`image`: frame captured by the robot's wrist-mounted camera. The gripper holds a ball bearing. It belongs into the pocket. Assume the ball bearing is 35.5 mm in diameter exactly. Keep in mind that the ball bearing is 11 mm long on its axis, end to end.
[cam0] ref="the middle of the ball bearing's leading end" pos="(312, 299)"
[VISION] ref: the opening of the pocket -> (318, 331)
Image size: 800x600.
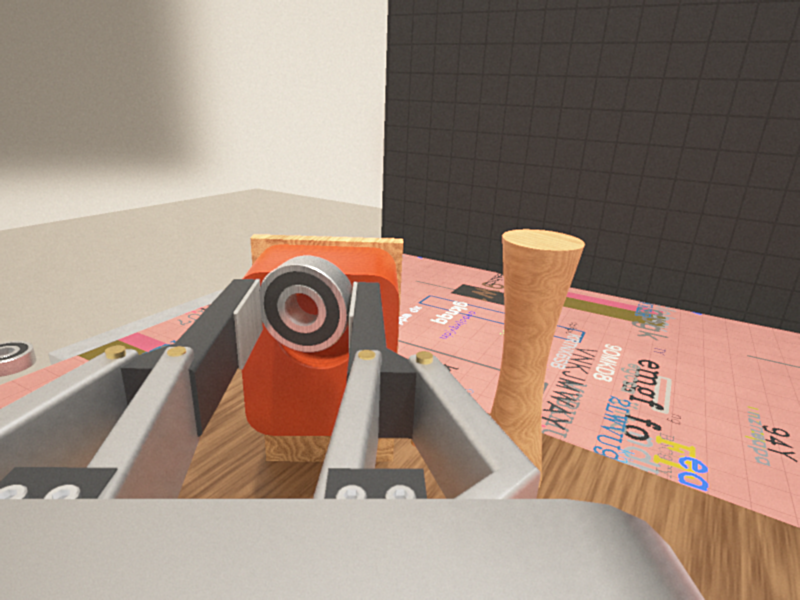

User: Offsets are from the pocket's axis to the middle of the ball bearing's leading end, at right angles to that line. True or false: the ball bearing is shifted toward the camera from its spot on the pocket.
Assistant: True
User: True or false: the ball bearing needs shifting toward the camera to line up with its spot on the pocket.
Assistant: False
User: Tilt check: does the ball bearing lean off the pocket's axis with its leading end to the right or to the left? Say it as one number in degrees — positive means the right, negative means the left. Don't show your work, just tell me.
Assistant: +13
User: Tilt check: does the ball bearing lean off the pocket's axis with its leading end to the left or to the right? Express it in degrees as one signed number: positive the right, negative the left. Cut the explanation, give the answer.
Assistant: +13
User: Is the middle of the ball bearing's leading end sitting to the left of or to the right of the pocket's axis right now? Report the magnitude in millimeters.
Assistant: 6.1 mm left
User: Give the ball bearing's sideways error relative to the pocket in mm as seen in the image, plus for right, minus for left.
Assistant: -6.1 mm
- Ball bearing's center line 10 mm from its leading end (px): (302, 308)
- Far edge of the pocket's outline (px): (308, 366)
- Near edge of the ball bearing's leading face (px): (323, 258)
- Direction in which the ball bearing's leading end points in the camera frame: [0.19, -0.35, 0.92]
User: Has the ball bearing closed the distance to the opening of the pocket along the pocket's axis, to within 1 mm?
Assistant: No
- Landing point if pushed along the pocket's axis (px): (315, 290)
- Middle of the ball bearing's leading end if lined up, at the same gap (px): (316, 341)
